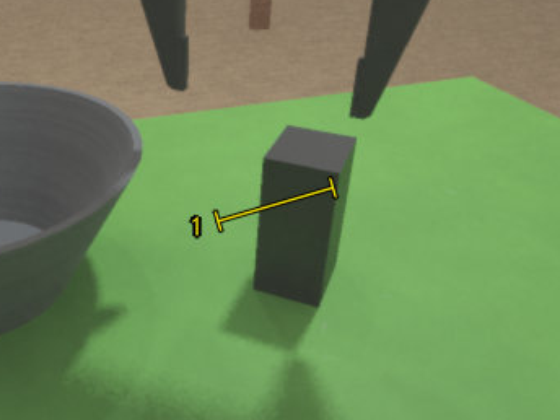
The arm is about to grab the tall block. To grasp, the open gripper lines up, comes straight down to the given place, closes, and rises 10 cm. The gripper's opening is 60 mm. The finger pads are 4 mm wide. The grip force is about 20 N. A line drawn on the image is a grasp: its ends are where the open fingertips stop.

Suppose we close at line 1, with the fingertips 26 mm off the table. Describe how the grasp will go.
It slips out as the fingers close.
